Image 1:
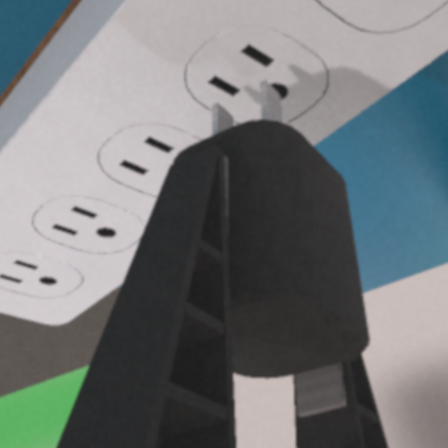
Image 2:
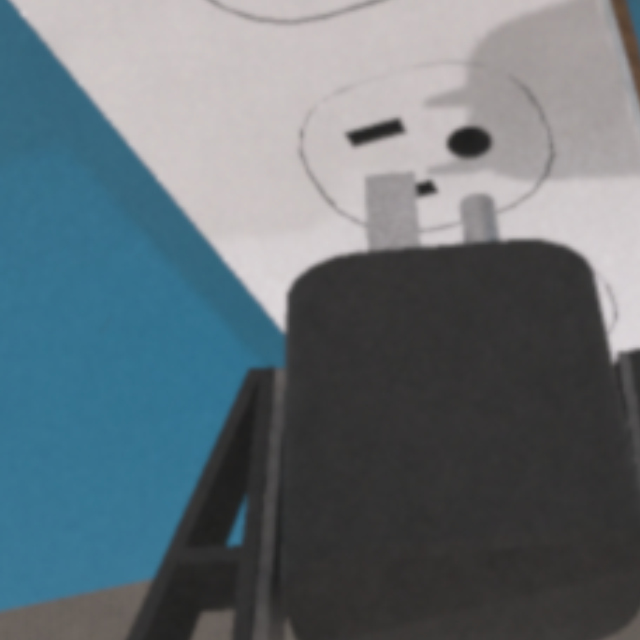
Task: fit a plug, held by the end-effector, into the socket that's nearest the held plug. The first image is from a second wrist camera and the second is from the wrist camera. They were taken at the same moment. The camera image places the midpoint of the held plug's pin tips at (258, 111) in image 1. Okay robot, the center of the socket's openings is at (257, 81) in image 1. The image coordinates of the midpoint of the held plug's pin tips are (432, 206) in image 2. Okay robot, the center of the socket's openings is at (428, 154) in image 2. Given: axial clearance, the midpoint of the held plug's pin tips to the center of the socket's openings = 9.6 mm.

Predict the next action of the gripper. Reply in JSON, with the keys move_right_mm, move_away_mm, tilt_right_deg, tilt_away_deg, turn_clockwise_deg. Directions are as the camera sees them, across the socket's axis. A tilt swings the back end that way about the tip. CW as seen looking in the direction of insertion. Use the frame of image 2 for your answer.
{"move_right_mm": -0.2, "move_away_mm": 0.1, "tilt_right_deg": -2, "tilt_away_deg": 0, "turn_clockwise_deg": -17}
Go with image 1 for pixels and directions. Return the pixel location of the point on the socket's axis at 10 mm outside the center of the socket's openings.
(257, 111)
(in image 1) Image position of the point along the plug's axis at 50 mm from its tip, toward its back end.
(269, 319)
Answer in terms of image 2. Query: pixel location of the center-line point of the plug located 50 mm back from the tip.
(467, 567)
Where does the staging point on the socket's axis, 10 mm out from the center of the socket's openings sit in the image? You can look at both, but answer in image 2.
(431, 208)
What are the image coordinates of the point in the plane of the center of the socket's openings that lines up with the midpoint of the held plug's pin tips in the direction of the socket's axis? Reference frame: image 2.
(429, 153)
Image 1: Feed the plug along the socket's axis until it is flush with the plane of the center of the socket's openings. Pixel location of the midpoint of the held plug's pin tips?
(258, 81)
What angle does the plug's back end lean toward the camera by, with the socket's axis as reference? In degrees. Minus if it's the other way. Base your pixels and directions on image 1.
-1
